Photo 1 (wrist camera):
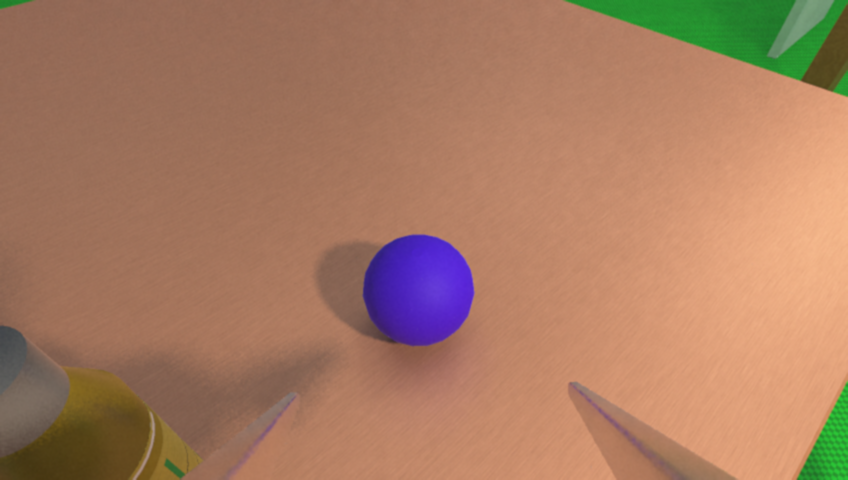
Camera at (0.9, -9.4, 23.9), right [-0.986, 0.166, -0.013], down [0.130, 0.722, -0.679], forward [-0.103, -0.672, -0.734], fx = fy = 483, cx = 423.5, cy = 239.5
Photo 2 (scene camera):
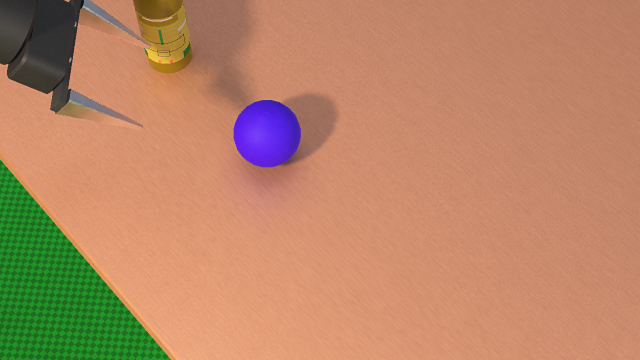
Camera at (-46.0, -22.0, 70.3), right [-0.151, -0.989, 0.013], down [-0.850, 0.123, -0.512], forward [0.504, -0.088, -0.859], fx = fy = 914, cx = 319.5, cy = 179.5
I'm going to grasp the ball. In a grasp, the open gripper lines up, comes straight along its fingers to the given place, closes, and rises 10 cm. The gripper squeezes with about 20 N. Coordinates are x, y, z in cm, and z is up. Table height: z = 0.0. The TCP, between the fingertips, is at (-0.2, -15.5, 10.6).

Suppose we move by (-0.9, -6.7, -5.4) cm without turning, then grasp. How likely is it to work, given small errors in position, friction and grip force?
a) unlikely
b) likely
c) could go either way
a

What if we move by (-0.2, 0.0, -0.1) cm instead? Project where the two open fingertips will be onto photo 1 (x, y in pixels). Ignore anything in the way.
(308, 398) and (575, 387)

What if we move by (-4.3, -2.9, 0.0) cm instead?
(429, 297) and (657, 289)

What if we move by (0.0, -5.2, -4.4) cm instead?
(321, 328) and (502, 321)

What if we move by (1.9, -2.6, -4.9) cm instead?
(275, 399) and (472, 391)
